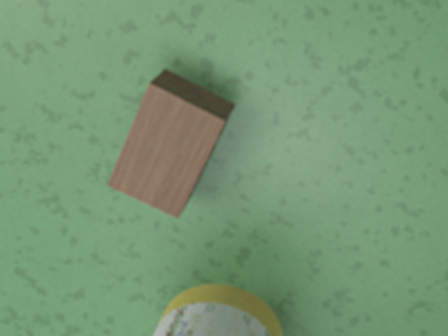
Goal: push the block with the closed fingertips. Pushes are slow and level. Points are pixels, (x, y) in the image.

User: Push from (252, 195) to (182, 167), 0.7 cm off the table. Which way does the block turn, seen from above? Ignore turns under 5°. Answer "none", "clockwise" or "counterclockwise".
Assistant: clockwise
